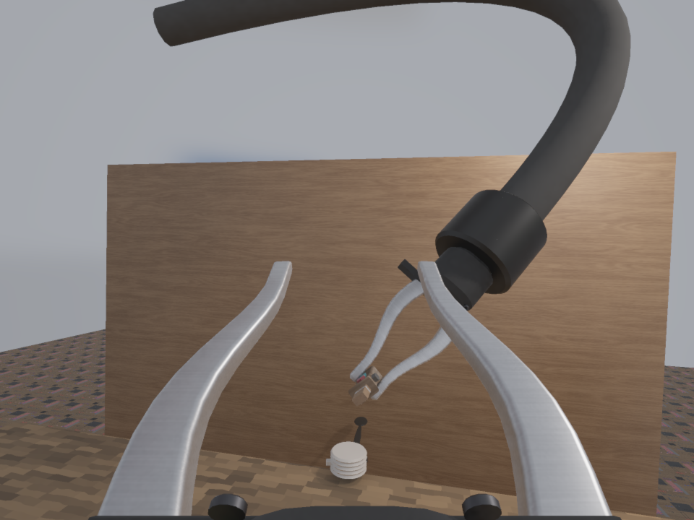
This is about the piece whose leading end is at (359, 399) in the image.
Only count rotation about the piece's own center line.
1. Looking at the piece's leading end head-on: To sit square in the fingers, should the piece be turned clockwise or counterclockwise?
counterclockwise

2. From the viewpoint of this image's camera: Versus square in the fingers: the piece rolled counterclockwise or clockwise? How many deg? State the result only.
clockwise, 8°
